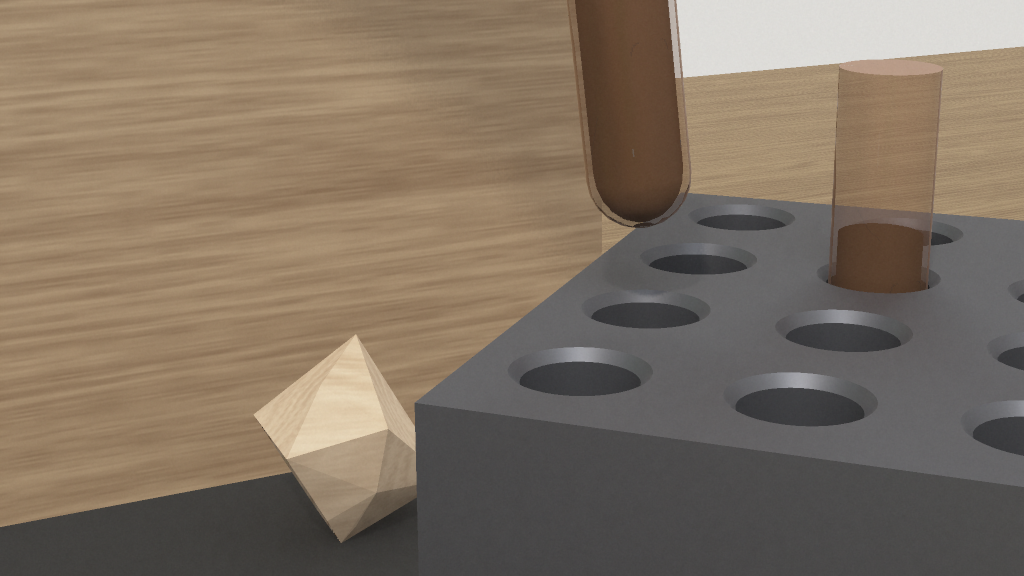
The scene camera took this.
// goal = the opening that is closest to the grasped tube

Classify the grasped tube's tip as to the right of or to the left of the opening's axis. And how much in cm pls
Left, 0.05 cm
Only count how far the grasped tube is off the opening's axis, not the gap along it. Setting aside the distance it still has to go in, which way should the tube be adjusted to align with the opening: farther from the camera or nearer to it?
Nearer
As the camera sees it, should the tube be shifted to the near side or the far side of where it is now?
the near side
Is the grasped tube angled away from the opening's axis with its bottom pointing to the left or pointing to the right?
Right
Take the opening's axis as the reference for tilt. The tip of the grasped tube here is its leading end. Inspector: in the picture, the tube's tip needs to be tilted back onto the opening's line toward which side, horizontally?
Left
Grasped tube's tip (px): (643, 225)
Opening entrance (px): (645, 308)
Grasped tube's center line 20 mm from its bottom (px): (630, 87)
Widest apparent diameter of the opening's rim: 108 px
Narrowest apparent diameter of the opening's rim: 32 px
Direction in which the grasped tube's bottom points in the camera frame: [0.12, 0.95, 0.28]
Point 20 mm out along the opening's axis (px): (648, 172)
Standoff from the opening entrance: 1.18 cm
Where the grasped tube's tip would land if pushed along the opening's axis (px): (642, 303)
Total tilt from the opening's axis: 6°
